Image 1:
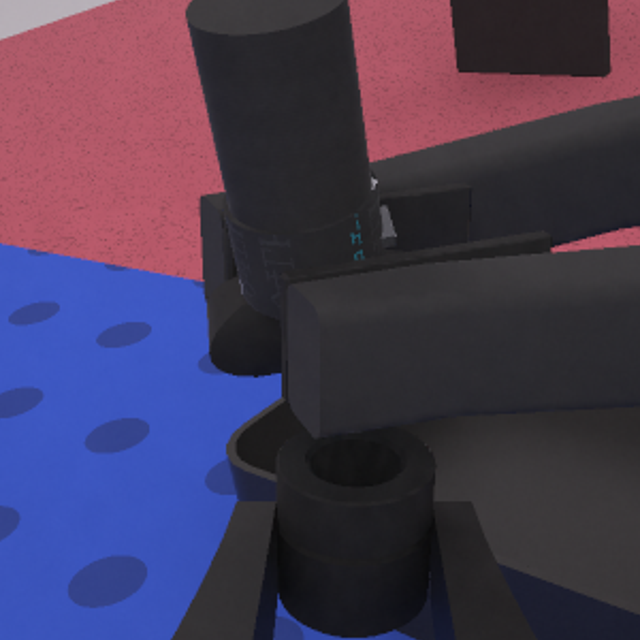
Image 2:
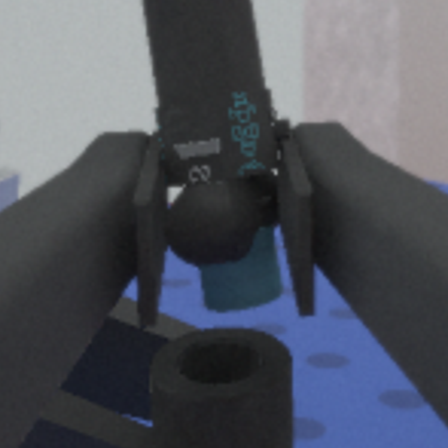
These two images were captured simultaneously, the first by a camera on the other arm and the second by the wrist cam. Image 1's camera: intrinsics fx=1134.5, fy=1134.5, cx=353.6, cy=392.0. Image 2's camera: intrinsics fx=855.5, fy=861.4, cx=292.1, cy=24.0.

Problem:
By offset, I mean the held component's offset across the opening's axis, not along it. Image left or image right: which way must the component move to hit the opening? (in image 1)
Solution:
Image right
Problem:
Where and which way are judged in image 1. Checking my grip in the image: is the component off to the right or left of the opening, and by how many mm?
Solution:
Left, 3.1 mm
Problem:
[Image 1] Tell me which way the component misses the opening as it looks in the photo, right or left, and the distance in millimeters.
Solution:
Left, 3.1 millimeters
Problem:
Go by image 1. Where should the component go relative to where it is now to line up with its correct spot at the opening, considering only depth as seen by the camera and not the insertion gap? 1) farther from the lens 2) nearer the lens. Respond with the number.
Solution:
2
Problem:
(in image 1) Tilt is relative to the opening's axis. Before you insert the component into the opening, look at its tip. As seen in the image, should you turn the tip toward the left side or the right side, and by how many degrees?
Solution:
The left side, 8 degrees
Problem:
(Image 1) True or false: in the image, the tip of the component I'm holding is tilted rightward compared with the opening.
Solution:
True
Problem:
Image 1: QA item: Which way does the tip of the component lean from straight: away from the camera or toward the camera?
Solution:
The tip leans 11° away from the camera.
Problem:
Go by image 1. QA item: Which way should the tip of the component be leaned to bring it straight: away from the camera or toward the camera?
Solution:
The tip should be leaned 11° toward the camera.
